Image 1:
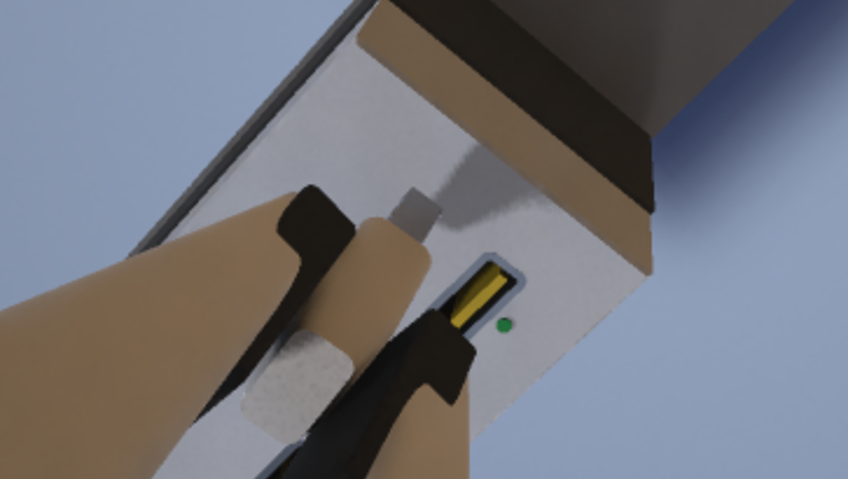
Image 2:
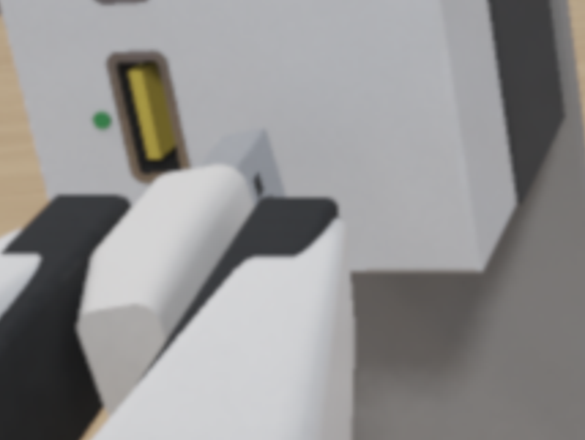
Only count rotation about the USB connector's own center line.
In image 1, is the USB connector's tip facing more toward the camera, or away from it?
Away

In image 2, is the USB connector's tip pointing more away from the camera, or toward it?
Away

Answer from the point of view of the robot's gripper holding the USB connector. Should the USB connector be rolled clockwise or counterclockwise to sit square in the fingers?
Clockwise
